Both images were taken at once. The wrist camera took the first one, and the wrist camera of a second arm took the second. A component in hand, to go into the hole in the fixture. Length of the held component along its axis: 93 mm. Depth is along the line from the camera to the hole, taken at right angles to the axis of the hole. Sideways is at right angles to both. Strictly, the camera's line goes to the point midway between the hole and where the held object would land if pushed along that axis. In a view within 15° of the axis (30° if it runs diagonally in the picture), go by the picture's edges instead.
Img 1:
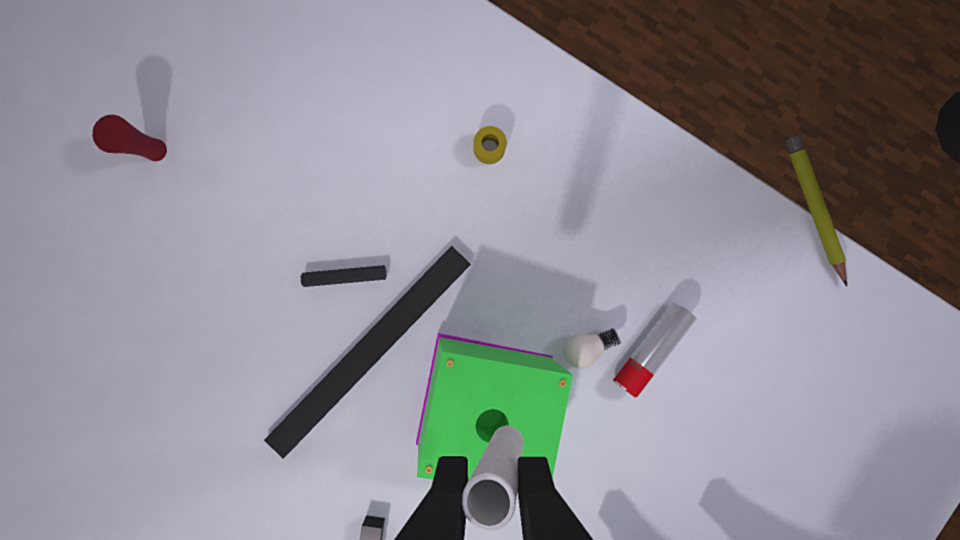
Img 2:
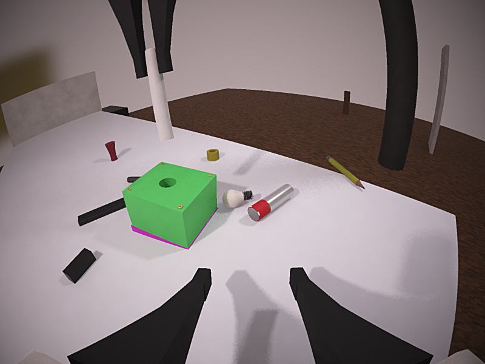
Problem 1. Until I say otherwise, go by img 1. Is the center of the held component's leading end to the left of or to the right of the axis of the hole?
Right

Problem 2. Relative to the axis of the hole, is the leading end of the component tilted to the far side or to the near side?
Far side

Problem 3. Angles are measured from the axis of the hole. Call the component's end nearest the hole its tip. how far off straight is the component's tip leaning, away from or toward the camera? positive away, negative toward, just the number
+16°

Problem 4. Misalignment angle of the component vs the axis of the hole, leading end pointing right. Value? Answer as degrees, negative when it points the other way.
+7

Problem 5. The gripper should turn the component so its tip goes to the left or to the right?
So the tip goes to the left.

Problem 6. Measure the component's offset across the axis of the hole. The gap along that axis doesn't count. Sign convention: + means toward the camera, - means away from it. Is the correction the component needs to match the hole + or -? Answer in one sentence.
The correction is -.

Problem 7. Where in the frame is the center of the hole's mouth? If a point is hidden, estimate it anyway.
(492, 425)

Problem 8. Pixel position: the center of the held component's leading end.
(507, 442)

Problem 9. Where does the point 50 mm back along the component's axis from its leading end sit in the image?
(499, 466)

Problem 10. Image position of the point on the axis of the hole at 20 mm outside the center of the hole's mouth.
(497, 439)

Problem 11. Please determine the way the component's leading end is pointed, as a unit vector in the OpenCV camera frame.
[0.13, 0.19, 0.97]

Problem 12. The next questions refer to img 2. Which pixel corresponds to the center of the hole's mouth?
(167, 182)

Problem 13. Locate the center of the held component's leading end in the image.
(166, 139)

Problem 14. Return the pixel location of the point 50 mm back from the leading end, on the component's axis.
(157, 90)

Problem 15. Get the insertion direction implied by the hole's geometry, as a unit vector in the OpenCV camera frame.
[-0.05, 0.84, 0.53]

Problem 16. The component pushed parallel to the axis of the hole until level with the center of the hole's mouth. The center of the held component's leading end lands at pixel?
(171, 178)

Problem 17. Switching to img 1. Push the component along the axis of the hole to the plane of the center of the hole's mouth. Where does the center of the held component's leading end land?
(493, 410)

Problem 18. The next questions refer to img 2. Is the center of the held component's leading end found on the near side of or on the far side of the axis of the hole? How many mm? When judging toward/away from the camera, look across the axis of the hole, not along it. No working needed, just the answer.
Far side, 7 mm

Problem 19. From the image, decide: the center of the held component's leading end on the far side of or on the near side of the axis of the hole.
Far side

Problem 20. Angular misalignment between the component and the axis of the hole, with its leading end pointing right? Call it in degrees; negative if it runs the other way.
+6

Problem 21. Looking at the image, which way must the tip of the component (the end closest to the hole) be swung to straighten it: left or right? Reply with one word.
left
